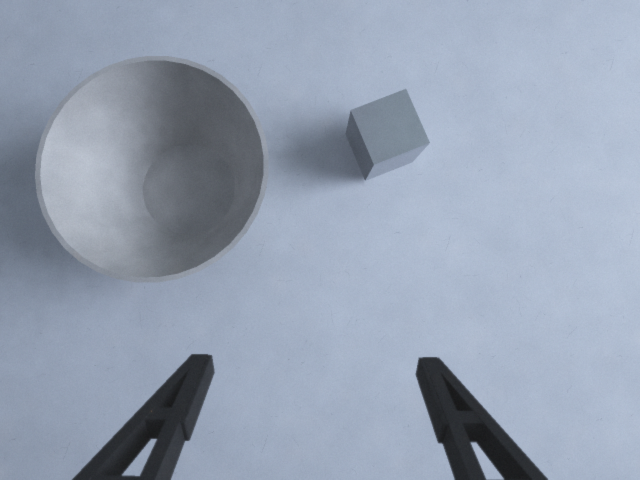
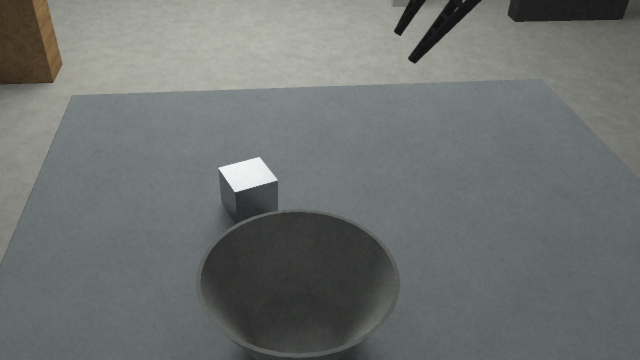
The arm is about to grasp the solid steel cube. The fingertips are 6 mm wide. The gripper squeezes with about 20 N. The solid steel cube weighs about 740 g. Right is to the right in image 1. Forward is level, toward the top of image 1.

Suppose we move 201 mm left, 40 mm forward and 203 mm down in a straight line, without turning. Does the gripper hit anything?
Yes
